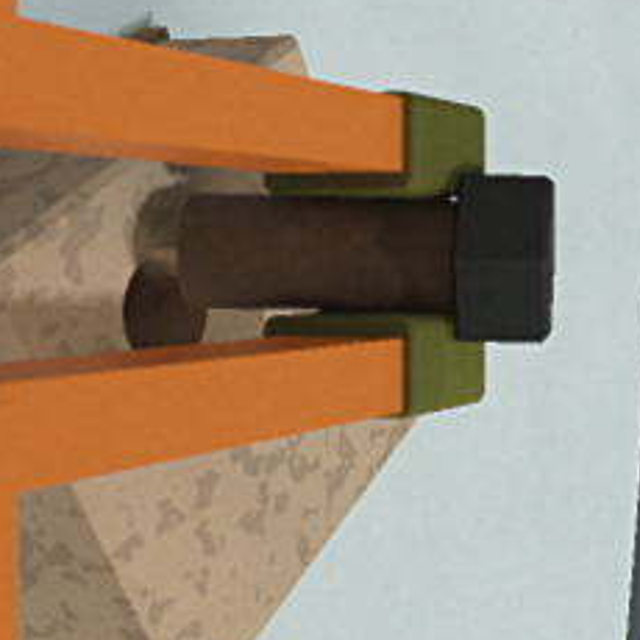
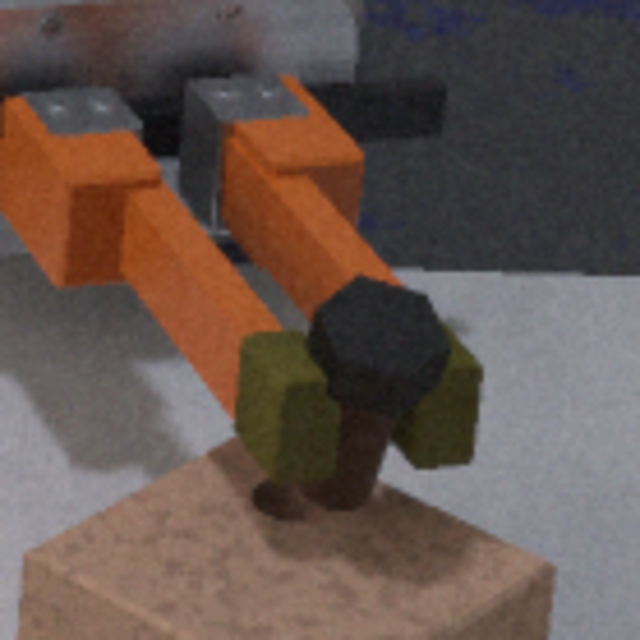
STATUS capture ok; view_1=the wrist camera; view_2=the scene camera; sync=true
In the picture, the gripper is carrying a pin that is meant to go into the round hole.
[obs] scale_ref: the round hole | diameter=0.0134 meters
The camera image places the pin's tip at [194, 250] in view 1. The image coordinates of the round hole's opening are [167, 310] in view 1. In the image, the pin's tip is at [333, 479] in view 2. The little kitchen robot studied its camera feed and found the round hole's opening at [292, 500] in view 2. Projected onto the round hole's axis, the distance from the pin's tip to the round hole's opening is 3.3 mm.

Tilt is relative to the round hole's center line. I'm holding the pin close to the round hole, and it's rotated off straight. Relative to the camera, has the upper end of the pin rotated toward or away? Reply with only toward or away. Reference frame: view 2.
toward

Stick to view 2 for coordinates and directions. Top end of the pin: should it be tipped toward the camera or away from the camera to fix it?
away

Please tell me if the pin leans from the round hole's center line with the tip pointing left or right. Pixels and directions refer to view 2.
Left

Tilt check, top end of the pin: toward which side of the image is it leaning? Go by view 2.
Right

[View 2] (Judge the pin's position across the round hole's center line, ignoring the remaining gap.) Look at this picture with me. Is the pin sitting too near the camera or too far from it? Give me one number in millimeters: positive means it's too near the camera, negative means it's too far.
-2.7 mm
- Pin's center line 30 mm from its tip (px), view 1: [477, 257]
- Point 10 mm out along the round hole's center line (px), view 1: [247, 310]
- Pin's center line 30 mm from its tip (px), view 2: [373, 359]
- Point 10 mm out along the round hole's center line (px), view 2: [298, 445]
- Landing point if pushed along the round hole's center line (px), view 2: [331, 497]
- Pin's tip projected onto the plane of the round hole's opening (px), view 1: [168, 250]

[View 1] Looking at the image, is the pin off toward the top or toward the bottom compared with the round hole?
It's off toward the top of the image.

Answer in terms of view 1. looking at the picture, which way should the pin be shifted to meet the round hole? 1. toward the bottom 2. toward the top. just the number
1
